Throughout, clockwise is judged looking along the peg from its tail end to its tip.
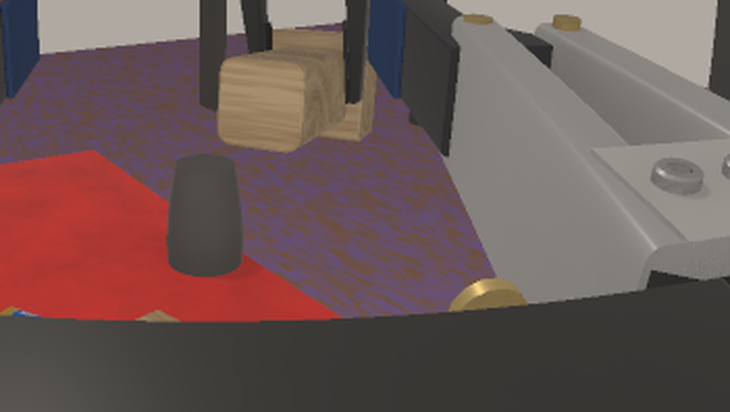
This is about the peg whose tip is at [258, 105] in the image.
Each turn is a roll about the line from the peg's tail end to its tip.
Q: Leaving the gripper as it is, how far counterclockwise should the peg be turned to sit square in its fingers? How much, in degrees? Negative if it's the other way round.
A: -6
